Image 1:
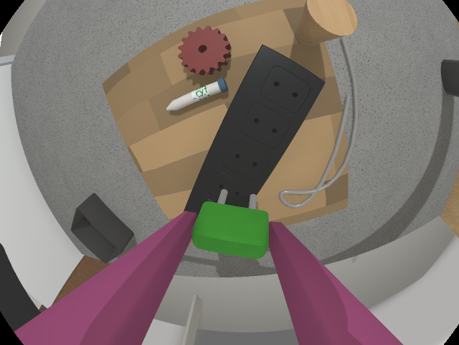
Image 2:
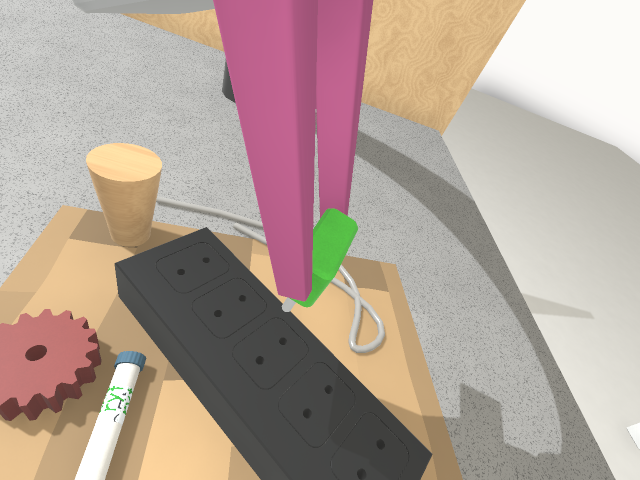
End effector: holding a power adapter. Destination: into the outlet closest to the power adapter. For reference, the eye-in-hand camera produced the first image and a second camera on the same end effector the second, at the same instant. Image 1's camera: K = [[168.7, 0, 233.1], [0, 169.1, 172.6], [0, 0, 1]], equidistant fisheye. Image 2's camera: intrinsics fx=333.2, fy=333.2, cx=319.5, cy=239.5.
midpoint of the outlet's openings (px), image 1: [246, 160]
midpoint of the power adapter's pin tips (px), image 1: [238, 193]
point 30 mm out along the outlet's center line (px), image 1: [245, 174]
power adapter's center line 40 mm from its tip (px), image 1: [229, 245]
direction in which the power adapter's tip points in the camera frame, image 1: [0.14, -0.52, 0.84]
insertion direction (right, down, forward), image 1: [0.08, -0.44, 0.89]
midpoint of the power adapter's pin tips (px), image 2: [294, 293]
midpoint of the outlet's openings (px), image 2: [271, 350]
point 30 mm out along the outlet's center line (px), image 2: [284, 323]
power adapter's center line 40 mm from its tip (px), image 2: [329, 240]
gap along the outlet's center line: 61.1 mm
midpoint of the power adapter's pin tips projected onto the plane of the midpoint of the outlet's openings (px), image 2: [266, 354]
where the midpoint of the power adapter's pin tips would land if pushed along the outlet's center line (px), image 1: [242, 158]

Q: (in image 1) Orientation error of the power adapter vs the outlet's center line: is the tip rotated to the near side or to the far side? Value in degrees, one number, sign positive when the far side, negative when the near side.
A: -5

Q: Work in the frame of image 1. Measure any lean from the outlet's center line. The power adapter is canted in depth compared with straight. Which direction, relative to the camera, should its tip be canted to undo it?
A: Away from the camera

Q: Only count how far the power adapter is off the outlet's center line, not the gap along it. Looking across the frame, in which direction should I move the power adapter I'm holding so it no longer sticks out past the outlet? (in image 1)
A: To the right.

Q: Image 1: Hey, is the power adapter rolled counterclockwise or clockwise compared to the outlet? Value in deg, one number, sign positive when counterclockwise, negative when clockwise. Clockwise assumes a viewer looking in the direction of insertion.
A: 20

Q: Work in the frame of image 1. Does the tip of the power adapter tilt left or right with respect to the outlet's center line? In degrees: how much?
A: right, 3°

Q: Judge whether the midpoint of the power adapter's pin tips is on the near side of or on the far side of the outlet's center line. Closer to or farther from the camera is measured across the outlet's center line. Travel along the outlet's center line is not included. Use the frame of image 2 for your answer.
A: near side

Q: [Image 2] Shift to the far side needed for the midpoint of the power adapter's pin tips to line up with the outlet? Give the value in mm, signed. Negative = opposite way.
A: 3.7
